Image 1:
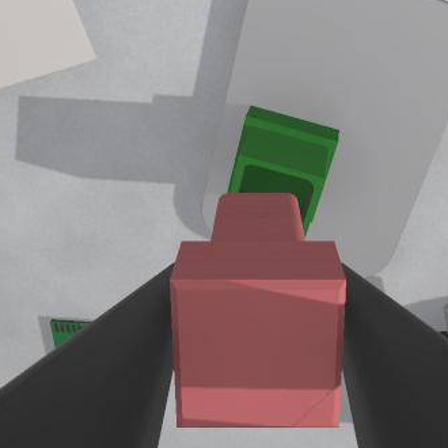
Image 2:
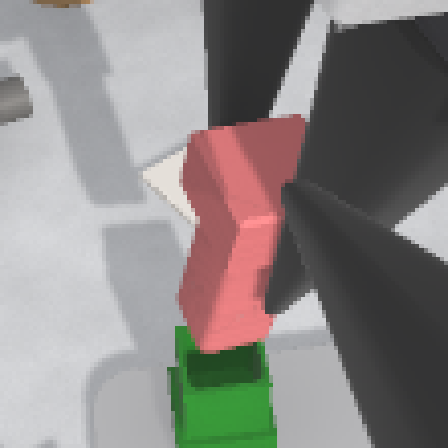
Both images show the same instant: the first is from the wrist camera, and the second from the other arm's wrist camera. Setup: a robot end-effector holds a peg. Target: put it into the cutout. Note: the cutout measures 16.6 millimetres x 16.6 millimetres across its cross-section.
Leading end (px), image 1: x=257, y=230
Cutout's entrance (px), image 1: x=270, y=204
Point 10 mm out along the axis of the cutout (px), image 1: x=265, y=225
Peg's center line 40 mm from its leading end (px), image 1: x=257, y=327
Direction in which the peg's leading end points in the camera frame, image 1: [0.00, -0.32, 0.95]
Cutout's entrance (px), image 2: x=222, y=355
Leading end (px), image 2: x=222, y=315
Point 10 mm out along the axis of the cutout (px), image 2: x=222, y=328
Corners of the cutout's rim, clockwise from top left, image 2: x=181, y=330, x=252, y=321, x=264, y=380, x=189, y=389
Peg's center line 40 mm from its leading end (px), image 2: x=263, y=195
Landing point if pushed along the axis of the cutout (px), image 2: x=221, y=350
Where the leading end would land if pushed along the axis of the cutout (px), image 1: x=266, y=202

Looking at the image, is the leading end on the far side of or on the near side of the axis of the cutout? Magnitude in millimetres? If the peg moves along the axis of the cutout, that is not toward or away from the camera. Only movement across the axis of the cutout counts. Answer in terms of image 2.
Far side, 1.2 mm

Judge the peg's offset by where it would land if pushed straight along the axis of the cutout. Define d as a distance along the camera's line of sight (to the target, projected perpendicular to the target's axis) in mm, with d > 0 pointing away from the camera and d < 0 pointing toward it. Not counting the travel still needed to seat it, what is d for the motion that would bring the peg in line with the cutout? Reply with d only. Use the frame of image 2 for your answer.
-1.2

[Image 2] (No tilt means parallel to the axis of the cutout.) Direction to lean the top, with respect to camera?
Away from the camera.

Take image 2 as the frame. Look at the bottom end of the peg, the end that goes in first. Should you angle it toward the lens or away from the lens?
toward

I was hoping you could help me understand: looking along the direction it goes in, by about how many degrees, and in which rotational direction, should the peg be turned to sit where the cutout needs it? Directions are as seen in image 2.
14° clockwise

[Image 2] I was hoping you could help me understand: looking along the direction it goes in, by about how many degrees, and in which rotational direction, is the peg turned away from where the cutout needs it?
14° counterclockwise

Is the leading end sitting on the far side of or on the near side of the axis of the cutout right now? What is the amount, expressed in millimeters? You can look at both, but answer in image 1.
Near side, 0.1 mm

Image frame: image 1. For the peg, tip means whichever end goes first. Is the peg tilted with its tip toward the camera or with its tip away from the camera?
It's tilted 10° with its tip away from the camera.

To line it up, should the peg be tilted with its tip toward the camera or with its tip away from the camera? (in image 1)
Tilt it 10° with its tip toward the camera.
